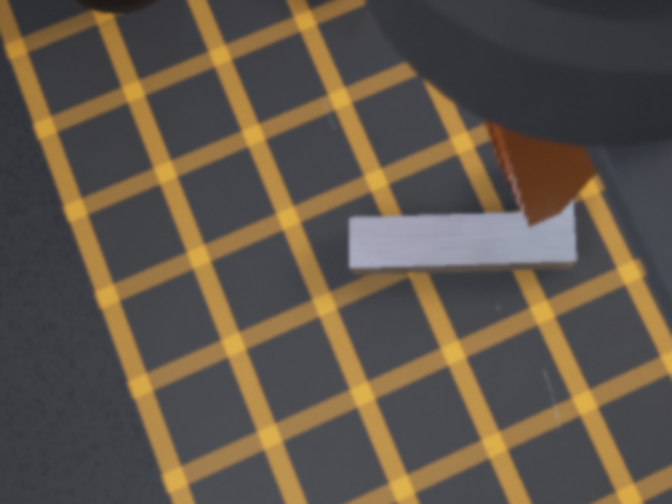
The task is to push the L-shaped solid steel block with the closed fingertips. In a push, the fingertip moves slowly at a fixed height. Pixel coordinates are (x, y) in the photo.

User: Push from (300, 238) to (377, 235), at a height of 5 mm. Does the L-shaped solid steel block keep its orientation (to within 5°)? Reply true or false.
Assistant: true
